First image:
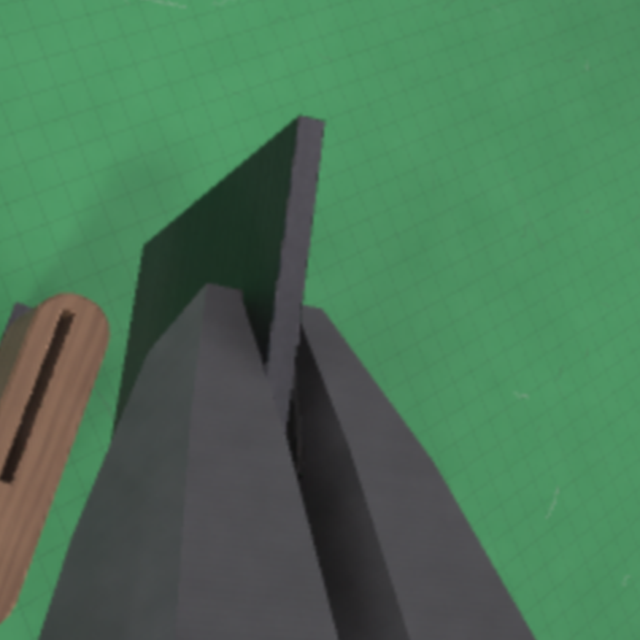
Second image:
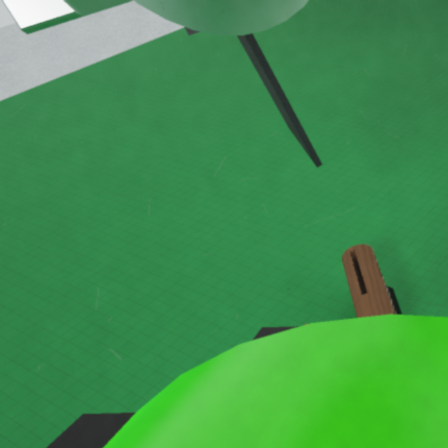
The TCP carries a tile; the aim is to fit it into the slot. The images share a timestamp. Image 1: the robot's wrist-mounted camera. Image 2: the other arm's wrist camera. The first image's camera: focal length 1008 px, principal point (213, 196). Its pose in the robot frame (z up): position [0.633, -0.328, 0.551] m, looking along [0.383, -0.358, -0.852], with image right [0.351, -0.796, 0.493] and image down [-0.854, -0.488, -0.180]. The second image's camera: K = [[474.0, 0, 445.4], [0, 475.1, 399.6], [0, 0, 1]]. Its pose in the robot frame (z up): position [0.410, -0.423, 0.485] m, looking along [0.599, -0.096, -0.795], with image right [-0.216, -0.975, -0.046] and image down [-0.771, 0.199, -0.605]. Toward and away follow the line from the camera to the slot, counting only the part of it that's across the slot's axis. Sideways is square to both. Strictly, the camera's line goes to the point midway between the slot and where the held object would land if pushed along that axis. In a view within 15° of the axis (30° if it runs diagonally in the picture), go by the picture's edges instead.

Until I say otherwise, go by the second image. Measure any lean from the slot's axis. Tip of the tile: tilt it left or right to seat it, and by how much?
Left by 6°
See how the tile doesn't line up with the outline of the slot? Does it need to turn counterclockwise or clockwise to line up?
clockwise
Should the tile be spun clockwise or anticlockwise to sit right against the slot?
clockwise
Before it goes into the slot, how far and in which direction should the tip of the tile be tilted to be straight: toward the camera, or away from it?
4° toward the camera
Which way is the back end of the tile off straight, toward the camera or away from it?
Toward the camera, by 4°.
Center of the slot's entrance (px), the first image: (38, 393)
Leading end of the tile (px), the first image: (130, 366)
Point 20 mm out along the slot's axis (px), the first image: (55, 388)
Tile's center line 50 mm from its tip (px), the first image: (191, 351)
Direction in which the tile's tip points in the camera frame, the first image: [-0.25, 0.20, 0.95]
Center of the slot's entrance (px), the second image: (357, 271)
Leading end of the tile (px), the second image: (304, 145)
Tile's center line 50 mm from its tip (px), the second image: (245, 38)
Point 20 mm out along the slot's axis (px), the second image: (347, 246)
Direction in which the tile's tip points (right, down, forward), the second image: [0.25, 0.46, 0.85]
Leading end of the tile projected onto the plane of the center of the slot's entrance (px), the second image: (357, 271)
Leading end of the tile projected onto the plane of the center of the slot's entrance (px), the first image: (38, 393)
